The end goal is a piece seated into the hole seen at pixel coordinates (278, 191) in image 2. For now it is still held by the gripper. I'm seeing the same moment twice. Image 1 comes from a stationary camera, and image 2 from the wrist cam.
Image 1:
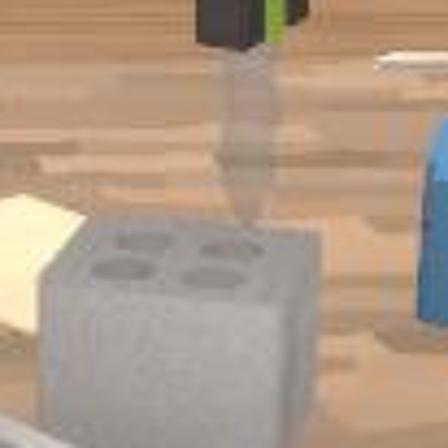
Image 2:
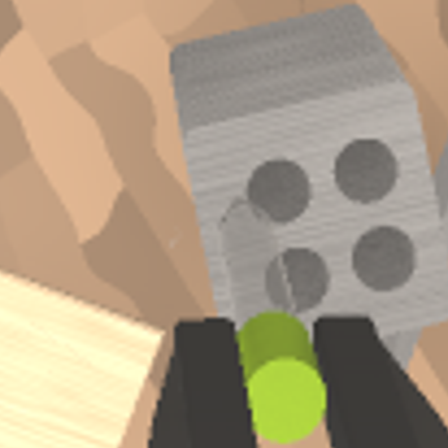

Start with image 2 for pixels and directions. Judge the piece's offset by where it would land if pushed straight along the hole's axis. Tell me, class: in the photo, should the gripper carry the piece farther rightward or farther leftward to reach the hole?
It should carry it farther rightward.
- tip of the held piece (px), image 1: [246, 226]
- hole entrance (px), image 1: [232, 250]
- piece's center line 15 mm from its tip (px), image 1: [248, 138]
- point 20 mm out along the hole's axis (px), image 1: [235, 130]
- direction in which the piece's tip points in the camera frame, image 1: [-0.04, 0.89, 0.45]
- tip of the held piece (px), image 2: [238, 203]
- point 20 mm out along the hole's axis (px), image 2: [303, 273]
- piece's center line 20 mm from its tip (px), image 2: [258, 287]
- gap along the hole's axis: 2 mm
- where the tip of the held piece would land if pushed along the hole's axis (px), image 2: [237, 195]
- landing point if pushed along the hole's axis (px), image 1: [245, 238]

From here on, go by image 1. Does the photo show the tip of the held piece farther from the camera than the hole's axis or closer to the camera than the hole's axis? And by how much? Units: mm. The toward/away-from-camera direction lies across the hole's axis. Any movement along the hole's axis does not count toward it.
6 mm farther

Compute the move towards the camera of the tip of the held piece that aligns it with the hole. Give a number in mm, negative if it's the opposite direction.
6
